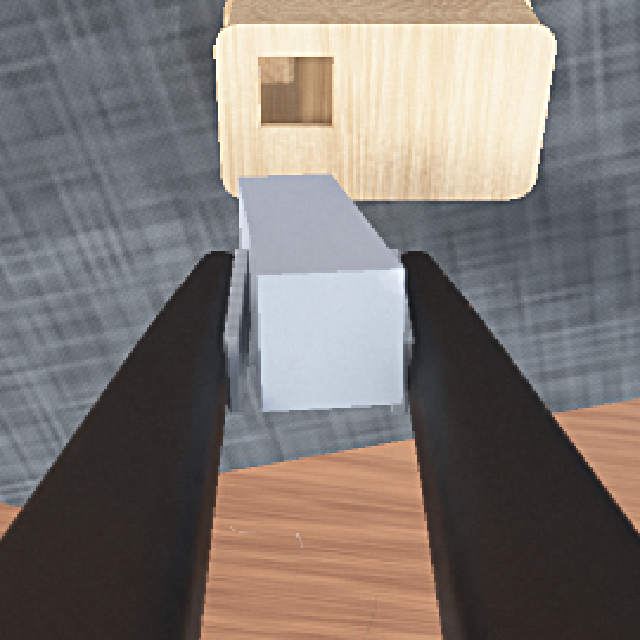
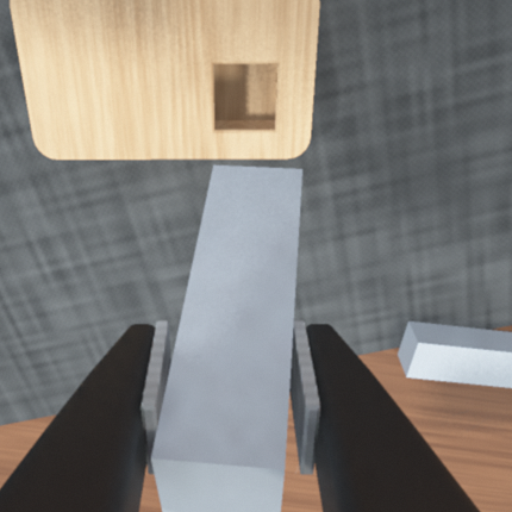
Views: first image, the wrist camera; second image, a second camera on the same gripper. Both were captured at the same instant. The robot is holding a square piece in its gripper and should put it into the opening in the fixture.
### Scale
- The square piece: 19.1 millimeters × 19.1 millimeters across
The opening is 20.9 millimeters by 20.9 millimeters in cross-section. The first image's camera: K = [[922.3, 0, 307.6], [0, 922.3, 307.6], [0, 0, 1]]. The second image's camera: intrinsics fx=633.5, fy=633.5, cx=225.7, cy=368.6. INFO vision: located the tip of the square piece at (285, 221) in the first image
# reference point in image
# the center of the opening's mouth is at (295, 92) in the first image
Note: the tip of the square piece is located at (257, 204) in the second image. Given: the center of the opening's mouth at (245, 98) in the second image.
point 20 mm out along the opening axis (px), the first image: (294, 120)
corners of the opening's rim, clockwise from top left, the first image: (258, 57), (332, 57), (331, 127), (260, 127)
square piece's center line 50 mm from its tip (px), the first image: (312, 290)
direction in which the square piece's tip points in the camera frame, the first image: [-0.11, -0.31, 0.95]
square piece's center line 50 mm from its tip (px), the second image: (234, 376)
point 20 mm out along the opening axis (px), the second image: (246, 112)
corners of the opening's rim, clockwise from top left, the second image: (213, 64), (278, 63), (275, 130), (214, 131)
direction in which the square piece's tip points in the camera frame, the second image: [0.11, -0.77, 0.63]
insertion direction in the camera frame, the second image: [0.00, -0.57, 0.82]
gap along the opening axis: 85.4 mm
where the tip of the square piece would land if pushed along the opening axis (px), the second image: (248, 113)
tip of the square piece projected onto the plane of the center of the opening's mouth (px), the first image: (291, 77)
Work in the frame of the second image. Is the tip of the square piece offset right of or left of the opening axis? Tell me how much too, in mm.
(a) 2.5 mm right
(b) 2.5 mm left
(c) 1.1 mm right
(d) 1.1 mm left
c
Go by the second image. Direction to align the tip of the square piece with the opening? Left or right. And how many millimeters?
left, 1.1 mm
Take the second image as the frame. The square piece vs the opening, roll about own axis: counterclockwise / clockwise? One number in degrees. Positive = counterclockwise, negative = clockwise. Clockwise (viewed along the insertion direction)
0.0
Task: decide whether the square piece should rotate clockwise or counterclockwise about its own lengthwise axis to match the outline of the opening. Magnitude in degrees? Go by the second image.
0.0°
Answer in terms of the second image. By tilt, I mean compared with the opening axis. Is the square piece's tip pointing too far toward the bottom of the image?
No
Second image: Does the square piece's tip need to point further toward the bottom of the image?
Yes
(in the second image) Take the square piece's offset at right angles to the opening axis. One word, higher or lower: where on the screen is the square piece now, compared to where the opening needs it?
lower
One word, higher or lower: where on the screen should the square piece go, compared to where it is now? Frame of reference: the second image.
higher
